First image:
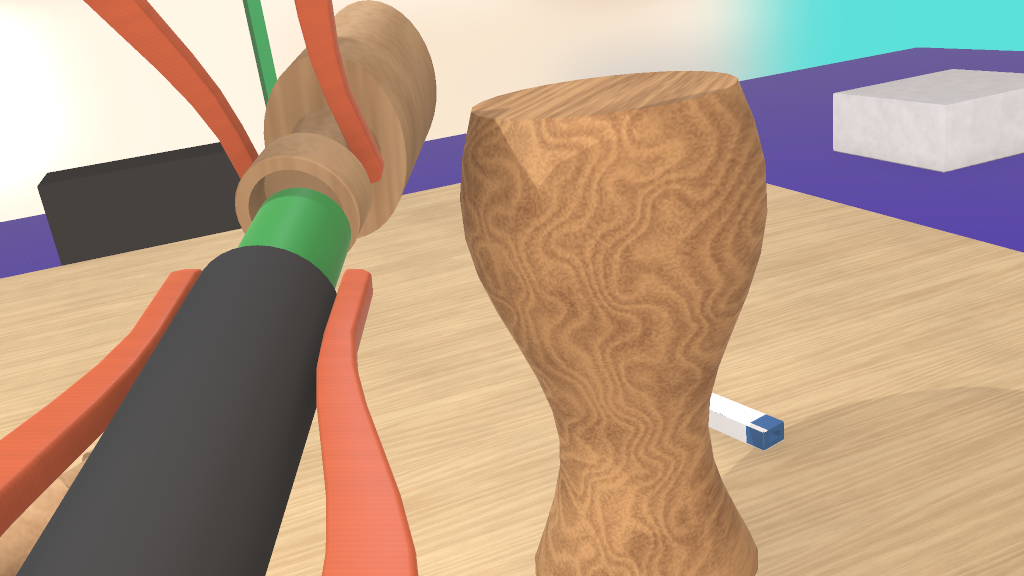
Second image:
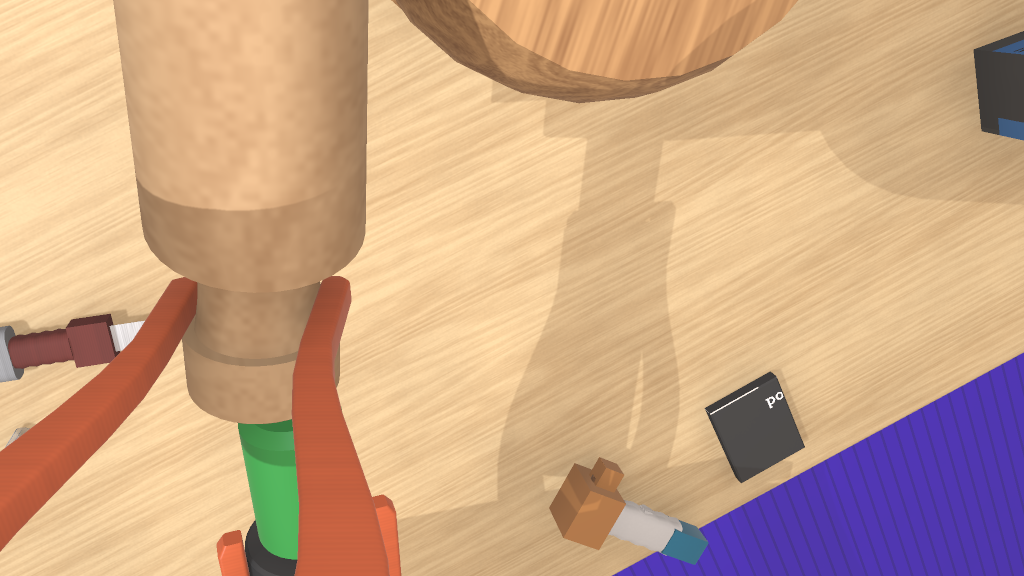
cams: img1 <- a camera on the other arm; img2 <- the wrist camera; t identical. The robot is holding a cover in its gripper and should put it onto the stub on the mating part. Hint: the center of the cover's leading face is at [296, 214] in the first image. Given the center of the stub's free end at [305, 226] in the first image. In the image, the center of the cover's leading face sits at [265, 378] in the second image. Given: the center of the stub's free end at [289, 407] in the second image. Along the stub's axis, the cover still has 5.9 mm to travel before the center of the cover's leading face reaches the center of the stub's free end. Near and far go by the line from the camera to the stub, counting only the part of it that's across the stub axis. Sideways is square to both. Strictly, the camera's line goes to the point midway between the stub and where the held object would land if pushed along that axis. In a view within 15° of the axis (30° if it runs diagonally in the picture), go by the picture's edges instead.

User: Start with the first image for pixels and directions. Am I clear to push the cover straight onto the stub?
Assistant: Not yet. Swing the cover's back end 3 deg left and 4 deg to the far side, pivoting on its leading end. Shift the cover 2.2 mm right and 1.9 mm to the near side. Then slide it straight on.
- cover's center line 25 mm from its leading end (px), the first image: [332, 157]
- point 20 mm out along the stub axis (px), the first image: [326, 179]
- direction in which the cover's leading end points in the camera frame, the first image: [-0.08, 0.53, -0.84]
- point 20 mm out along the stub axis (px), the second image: [272, 299]
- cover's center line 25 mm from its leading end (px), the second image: [257, 235]
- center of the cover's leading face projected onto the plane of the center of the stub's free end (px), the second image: [270, 408]
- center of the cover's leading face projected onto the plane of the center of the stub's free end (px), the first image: [289, 229]
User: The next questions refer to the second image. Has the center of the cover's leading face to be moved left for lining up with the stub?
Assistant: no
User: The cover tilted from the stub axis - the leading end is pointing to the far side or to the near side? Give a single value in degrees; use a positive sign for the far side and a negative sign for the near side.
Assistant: 2
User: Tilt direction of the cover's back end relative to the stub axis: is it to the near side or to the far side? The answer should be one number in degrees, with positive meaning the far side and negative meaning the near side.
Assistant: -2
